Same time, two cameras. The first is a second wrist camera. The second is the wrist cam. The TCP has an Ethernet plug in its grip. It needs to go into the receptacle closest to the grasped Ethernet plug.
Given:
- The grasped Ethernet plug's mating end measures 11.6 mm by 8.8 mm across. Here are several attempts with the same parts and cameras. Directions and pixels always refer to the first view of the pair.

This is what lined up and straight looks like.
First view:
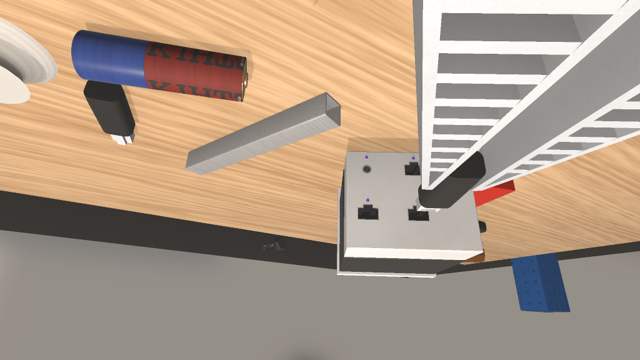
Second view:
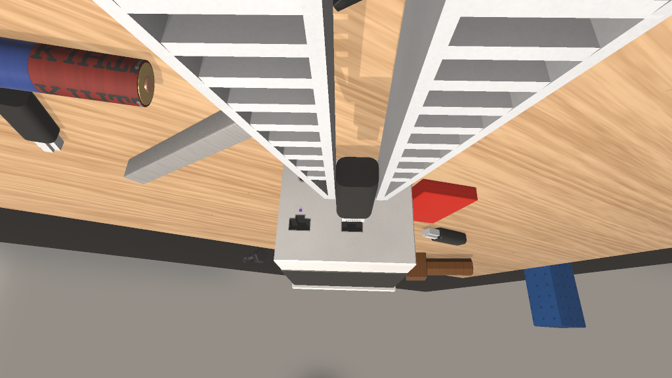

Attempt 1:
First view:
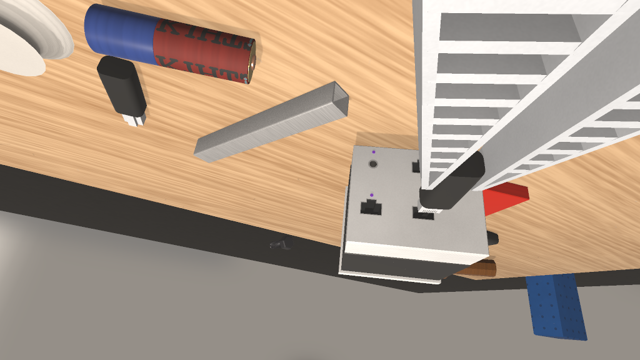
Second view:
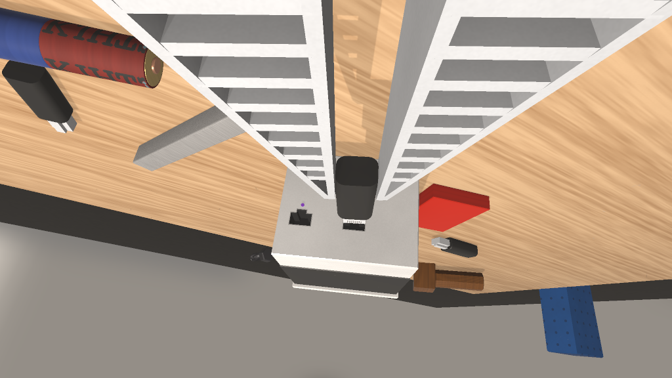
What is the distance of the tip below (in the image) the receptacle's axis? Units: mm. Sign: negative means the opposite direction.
0
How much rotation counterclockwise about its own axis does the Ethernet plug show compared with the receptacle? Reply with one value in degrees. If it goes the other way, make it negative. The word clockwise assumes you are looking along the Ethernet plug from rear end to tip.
2.0
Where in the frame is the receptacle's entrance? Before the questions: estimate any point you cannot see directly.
[423, 213]
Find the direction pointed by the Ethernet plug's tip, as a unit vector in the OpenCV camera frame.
[0.03, 0.41, 0.91]

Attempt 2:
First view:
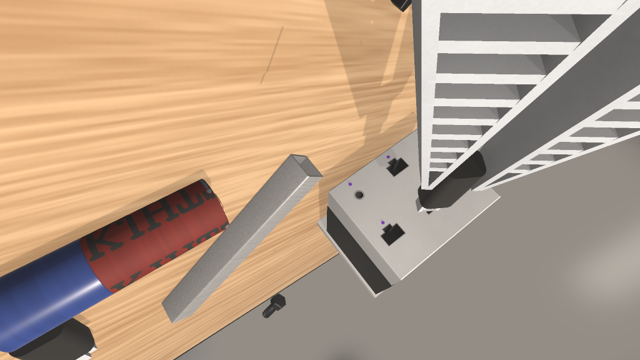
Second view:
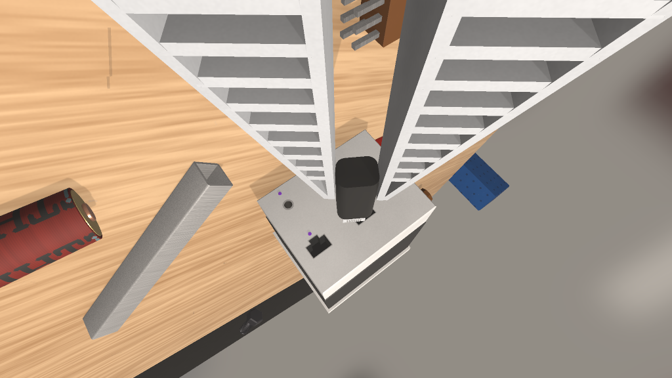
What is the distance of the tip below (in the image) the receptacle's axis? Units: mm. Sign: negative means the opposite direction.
4
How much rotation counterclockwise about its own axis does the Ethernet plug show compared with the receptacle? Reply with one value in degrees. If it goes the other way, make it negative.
-31.9
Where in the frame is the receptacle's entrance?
[431, 203]
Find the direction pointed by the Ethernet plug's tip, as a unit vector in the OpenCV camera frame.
[0.01, 0.39, 0.92]

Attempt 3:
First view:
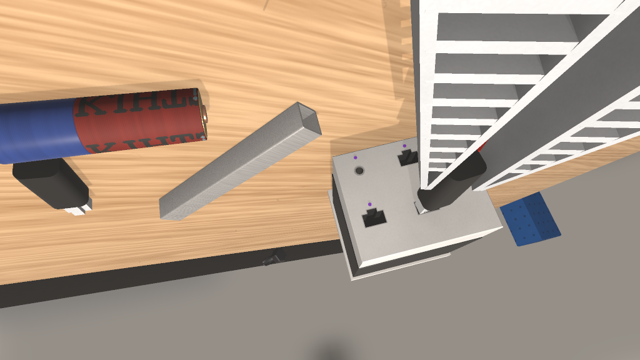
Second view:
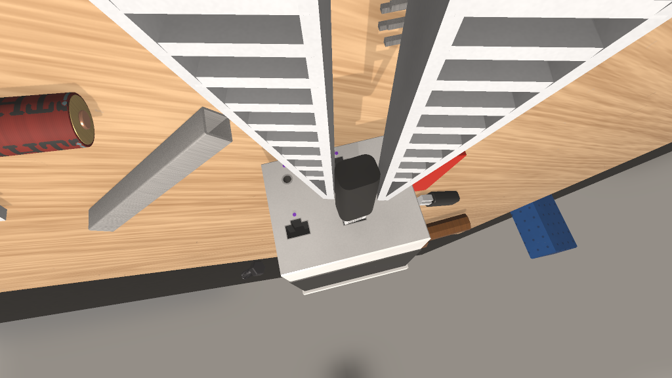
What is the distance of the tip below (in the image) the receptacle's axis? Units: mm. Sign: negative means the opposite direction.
0
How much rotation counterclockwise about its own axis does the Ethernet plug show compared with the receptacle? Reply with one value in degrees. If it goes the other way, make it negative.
5.0
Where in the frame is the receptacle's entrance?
[426, 205]
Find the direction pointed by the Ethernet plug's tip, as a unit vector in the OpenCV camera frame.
[0.01, 0.39, 0.92]

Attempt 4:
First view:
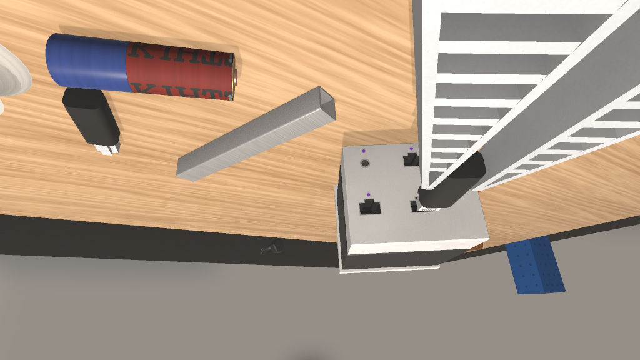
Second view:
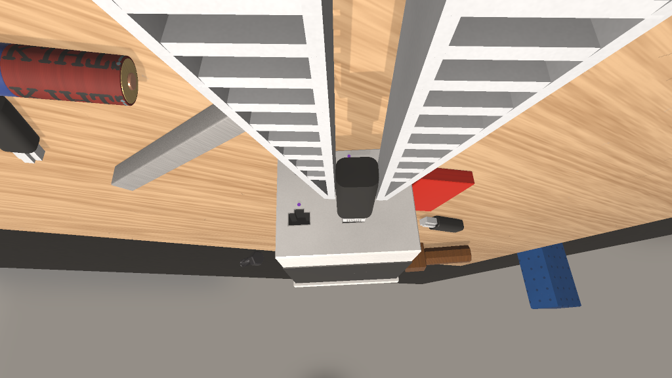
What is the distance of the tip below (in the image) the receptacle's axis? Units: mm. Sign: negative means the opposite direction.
3
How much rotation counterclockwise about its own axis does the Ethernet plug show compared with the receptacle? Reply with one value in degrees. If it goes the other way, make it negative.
-1.4
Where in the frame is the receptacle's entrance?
[421, 206]
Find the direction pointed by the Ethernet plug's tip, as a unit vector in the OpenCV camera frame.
[0.02, 0.39, 0.92]

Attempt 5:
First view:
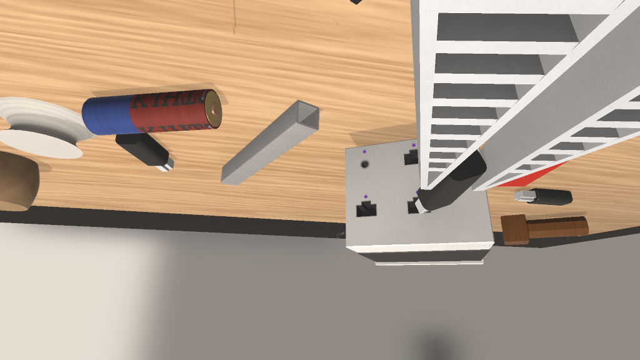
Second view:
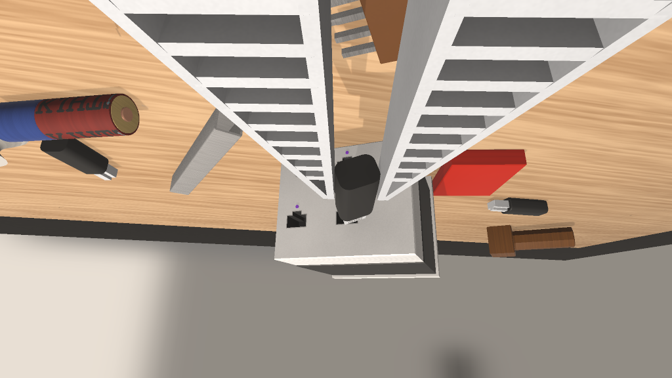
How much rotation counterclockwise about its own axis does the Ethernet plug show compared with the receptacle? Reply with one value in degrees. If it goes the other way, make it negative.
20.2
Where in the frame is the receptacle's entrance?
[418, 206]
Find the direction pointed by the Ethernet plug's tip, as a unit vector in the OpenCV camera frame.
[0.01, 0.39, 0.92]
